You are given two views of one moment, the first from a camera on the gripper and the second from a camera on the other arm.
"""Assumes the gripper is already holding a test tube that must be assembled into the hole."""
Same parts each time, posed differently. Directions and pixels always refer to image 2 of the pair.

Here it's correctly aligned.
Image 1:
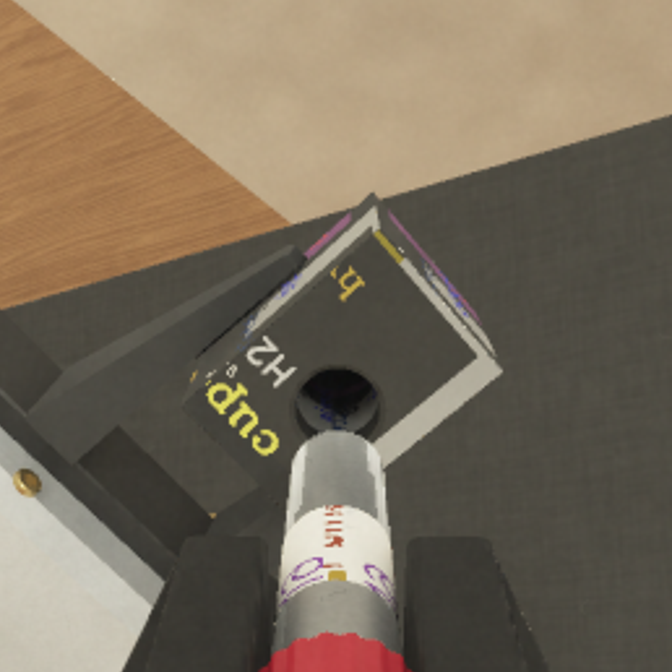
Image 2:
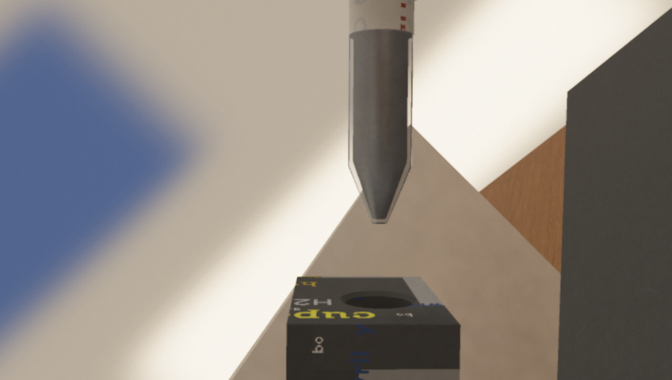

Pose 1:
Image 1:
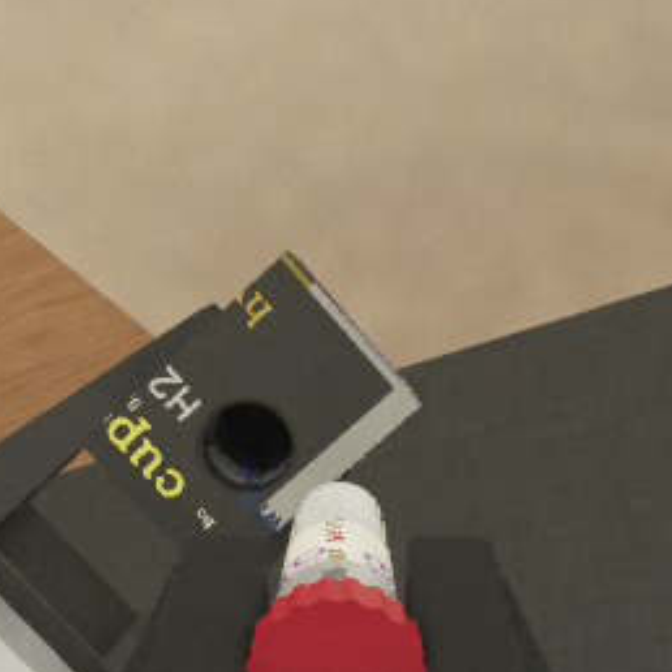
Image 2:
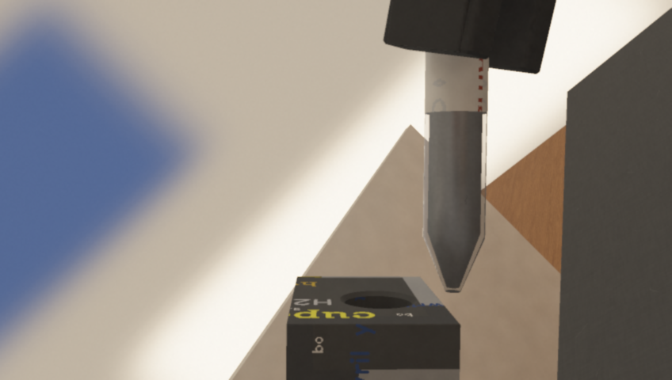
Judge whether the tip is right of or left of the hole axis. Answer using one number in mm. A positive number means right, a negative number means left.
+13

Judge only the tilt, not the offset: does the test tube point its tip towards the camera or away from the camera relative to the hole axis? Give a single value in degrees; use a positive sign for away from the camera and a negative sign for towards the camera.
0
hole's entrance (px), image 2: (378, 299)
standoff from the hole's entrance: 1 mm

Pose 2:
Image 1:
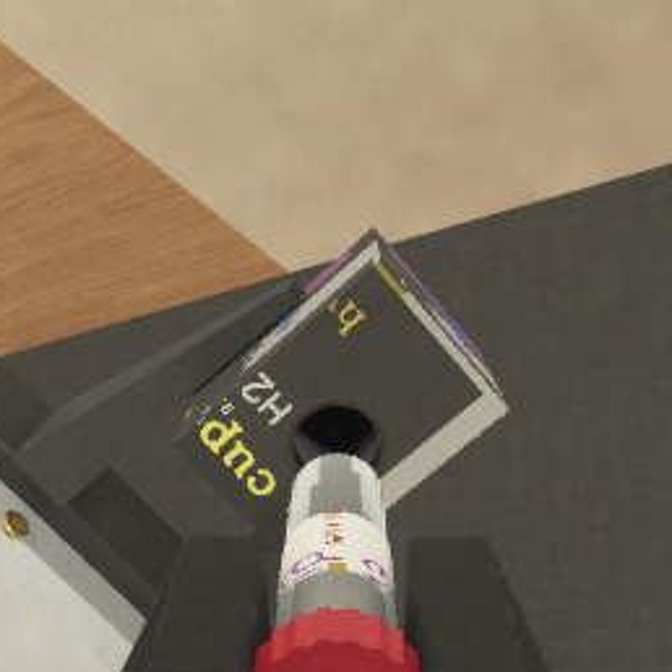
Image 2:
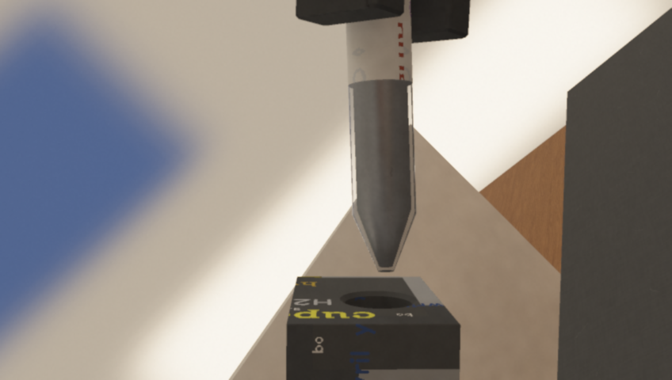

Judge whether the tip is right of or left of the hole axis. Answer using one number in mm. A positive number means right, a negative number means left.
+1

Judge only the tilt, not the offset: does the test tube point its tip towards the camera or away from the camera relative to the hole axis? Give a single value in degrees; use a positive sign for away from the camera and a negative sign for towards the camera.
-2
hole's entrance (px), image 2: (378, 299)
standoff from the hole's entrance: 5 mm
